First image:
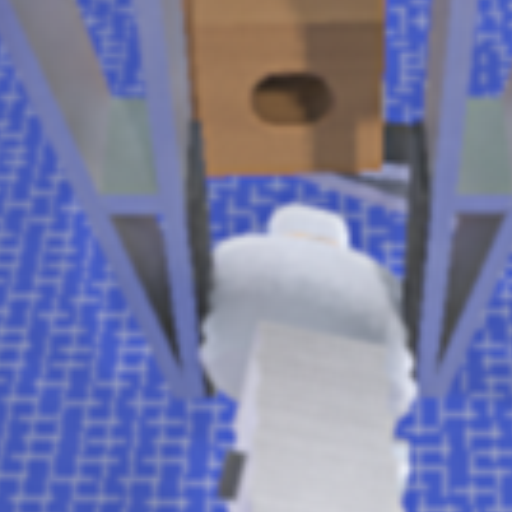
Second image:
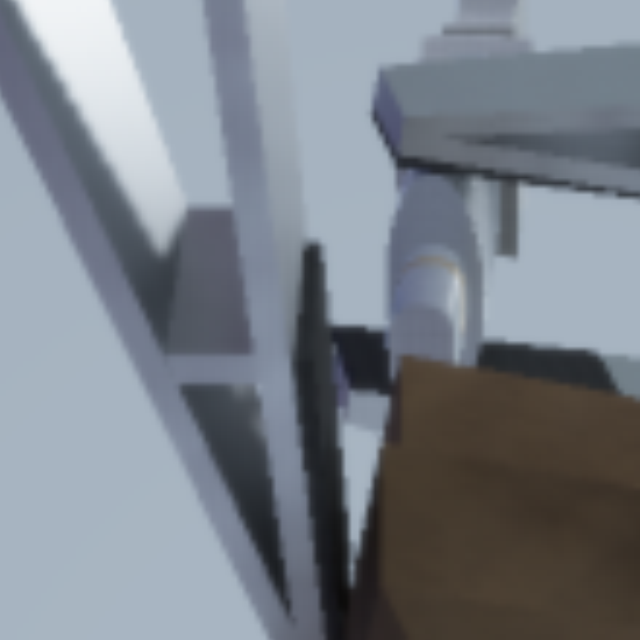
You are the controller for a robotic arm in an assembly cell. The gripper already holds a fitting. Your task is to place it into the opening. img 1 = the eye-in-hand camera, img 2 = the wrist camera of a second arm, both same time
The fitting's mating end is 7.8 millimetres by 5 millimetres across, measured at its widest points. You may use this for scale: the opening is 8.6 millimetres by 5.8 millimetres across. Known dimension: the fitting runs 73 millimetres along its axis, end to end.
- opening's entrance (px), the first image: [291, 101]
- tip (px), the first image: [308, 230]
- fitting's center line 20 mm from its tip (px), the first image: [308, 323]
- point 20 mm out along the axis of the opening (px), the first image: [303, 197]
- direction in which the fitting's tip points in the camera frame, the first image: [-0.03, -0.61, 0.79]
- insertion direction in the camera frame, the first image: [-0.09, -0.70, 0.71]
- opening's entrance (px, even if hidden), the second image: [495, 505]
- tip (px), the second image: [421, 352]
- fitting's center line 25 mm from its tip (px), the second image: [450, 222]
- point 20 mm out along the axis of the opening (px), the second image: [486, 355]
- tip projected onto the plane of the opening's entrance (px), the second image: [424, 485]
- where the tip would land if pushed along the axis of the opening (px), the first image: [297, 145]
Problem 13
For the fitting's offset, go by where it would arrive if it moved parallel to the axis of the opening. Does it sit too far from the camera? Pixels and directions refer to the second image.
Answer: No.
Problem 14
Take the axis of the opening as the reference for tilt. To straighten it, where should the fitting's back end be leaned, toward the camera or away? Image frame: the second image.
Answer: It should be leaned toward the camera.
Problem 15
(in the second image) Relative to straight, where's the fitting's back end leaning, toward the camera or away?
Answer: It's leaning away from the camera.
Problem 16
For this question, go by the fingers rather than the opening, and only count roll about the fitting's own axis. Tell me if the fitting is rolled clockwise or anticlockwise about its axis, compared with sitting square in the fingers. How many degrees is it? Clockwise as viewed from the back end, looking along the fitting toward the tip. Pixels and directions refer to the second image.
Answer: clockwise, 13.3°
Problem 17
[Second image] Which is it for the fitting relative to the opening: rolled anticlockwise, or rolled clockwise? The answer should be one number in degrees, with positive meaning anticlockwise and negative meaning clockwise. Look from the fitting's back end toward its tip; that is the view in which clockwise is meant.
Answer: -13.3
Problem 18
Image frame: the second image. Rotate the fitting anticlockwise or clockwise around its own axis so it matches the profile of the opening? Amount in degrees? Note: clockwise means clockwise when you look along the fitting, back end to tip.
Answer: anticlockwise, 13.3°
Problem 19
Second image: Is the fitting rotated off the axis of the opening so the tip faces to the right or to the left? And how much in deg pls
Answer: left, 5.9°
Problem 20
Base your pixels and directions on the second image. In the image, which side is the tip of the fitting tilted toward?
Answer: Left
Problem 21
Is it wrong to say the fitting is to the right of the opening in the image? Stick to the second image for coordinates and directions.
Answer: Yes
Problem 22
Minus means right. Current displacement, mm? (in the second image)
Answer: 4.7 mm
